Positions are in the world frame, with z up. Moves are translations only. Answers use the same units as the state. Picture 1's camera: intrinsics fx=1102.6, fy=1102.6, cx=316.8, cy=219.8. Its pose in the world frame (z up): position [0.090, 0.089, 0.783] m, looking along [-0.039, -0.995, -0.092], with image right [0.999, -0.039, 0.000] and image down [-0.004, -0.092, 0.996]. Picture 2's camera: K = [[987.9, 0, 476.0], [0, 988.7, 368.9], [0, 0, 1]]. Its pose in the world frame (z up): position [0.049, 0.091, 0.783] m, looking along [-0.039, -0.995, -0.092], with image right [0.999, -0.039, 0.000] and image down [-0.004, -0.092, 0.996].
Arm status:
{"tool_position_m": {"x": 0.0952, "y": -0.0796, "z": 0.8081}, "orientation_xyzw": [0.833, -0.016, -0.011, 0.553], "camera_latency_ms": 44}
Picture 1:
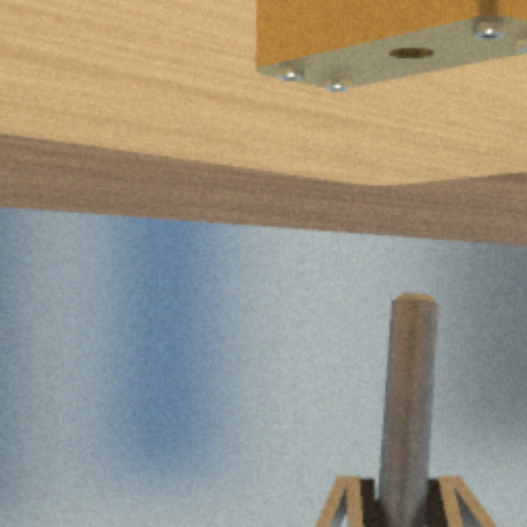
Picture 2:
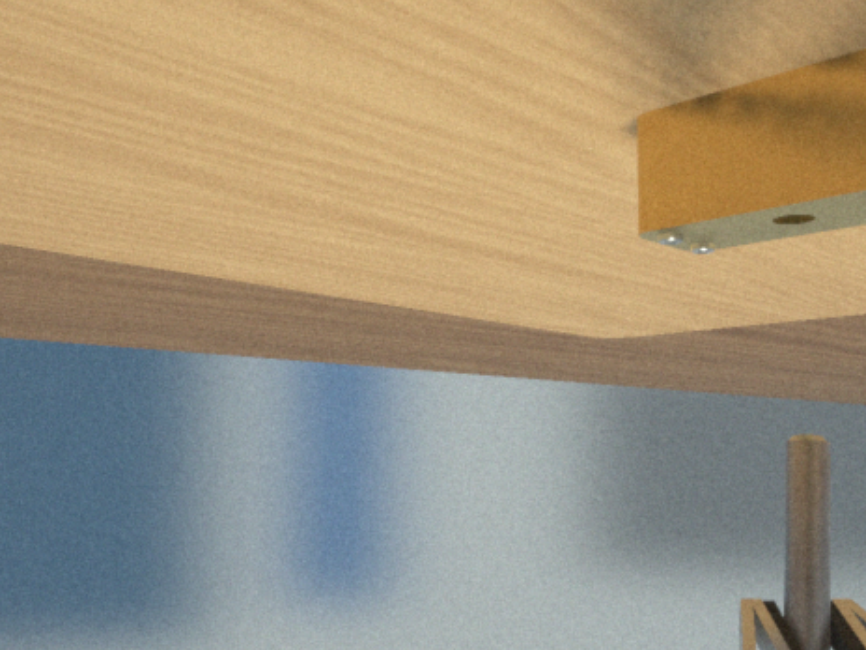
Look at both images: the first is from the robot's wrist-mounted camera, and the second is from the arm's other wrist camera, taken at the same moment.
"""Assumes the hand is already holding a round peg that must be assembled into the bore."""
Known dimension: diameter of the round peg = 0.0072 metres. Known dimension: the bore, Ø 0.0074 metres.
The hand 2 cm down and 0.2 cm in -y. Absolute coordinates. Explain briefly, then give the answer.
Now at {"x": 0.0952, "y": -0.0796, "z": 0.8081}
Move by {"x": 0.0000, "y": -0.0020, "z": -0.0200}
x: 0.0952 + 0.0000 = 0.0952
y: -0.0796 - 0.0020 = -0.0816
z: 0.8081 - 0.0200 = 0.7881
Answer: {"x": 0.0952, "y": -0.0816, "z": 0.7881}
